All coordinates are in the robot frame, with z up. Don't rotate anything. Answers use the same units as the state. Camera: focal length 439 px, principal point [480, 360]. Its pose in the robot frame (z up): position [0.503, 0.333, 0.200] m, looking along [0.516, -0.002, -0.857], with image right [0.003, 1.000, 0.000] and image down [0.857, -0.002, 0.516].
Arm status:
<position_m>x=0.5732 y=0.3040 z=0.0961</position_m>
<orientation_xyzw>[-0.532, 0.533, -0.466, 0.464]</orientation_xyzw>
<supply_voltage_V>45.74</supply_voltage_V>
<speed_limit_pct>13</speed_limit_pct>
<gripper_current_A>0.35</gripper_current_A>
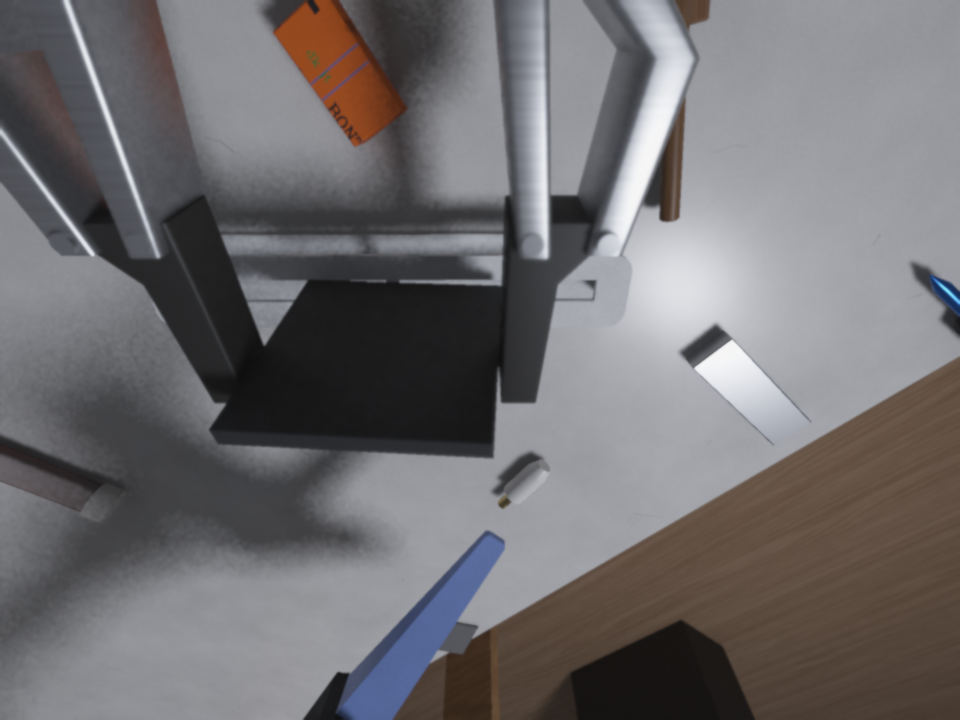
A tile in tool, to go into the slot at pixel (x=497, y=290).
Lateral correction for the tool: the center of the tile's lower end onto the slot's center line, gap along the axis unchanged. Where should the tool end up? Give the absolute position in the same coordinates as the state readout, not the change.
x=0.5751 y=0.3360 z=0.0961
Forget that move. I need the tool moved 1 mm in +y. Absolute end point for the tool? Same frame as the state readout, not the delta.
x=0.5732 y=0.3050 z=0.0961
